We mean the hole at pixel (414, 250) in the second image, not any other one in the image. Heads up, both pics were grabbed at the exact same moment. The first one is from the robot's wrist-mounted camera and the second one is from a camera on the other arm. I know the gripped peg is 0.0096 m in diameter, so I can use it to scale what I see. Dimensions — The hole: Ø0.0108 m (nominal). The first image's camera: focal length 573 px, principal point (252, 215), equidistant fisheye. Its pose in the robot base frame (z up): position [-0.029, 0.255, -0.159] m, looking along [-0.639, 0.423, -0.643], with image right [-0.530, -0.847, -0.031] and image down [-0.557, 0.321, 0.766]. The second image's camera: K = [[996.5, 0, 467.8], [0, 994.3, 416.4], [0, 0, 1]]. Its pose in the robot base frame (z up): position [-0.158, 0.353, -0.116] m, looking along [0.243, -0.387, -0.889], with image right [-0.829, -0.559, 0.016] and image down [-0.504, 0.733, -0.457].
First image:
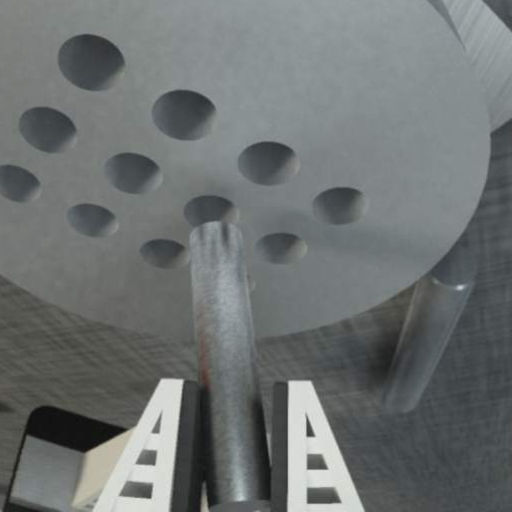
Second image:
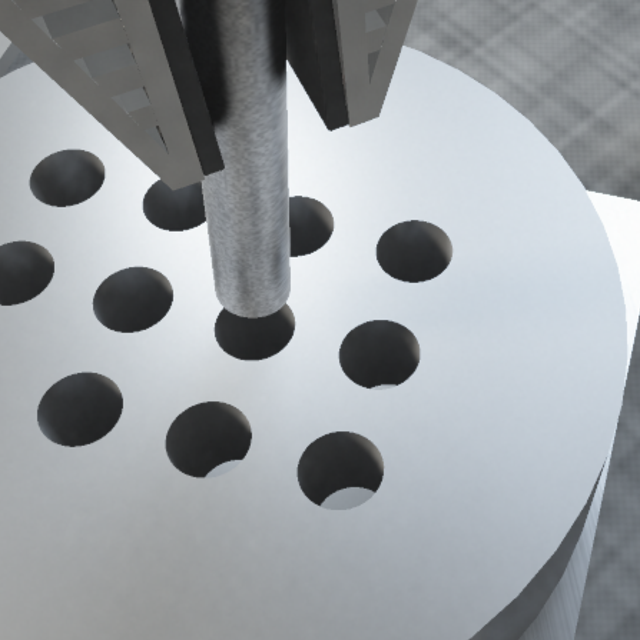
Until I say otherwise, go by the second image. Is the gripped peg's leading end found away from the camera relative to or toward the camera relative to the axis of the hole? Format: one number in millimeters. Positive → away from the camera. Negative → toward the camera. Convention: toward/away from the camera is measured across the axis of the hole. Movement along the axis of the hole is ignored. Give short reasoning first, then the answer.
The second image: leading end at (252, 287), hole at (414, 250)
The first image: leading end at (215, 238), hole at (340, 206)
Let g be the gap along the axis, d the offset away from the second image's camera, and s the offset to the right in the second image
s ≈ -22.1 mm
In the second image it looks -3.8 mm out along the axis: 0.6 g + 0.79 d + 0.1 s = -3.8
In the first image it looks 3.7 mm out along the axis: 0.76 g - 0.6 d + 0.25 s = 3.7
Solving: g = 6.6 mm, d = -7.0 mm
Answer: -7.0
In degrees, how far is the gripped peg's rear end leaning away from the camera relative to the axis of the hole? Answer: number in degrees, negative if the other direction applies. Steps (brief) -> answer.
If it were straight, the gripped peg would be seen about 36° from end-on
It's seen about 38° from end-on
Its rear end leans 38 - 36 = 2° away from the camera, so its leading end points toward the camera
Answer: 2
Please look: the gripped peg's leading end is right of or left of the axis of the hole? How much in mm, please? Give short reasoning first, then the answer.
Leading end at (252, 287), hole at (414, 250)
Gap along the axis ≈ 6.7 mm
Pushed straight in, it lands at (261, 316)
Its miss has a component of 161.4 px left
Scale that way ≈ 7.3 px/mm
Offset = 161.4 / 7.3 = 22.1 mm
Answer: Left, 22.1 mm
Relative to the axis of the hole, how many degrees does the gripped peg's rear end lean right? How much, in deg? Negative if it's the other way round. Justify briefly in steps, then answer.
Leading end at (252, 287)
30 mm back along its center line: (240, 109)
If it were straight, that would be at (201, 120)
The difference has a component of 39.5 px right
At about 9.87 px/mm, that's 39.5 / 9.87 = 4.0 mm
Its rear end leans asin(4.0 / 30) = 8° that way, so its leading end points left
Answer: 8
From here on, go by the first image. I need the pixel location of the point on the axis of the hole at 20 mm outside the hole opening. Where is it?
(347, 297)
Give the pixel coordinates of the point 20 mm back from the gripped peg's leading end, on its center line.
(224, 334)
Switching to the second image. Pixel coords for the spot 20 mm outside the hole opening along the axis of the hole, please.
(409, 152)
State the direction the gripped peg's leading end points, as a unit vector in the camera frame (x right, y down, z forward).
[-0.14, 0.50, 0.85]
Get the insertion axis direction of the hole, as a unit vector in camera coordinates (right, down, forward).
[-0.02, 0.46, 0.89]
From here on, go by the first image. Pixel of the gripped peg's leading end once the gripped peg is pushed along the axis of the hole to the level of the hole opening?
(218, 210)
